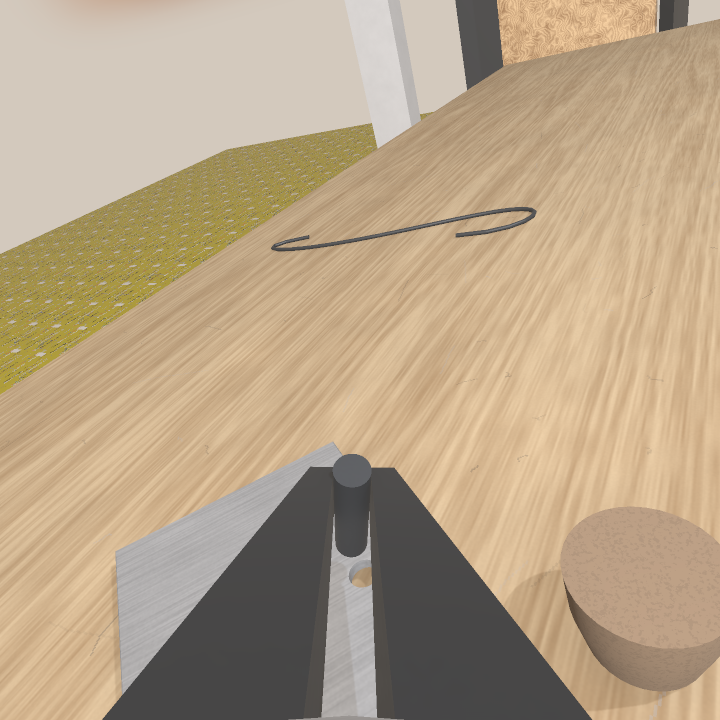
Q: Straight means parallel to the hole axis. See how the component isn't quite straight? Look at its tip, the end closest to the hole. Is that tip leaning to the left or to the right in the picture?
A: Left
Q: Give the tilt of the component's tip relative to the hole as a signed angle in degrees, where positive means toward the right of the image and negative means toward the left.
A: -9.6°
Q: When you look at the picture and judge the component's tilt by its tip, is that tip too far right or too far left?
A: The tip is too far left.
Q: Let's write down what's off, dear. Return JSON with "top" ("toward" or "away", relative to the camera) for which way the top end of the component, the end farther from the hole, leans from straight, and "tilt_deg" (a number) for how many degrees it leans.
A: {"top": "toward", "tilt_deg": 18.4}
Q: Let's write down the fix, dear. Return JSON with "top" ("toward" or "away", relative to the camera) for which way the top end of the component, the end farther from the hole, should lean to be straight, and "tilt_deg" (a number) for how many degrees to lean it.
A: {"top": "away", "tilt_deg": 18.4}
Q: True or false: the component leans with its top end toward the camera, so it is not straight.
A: True
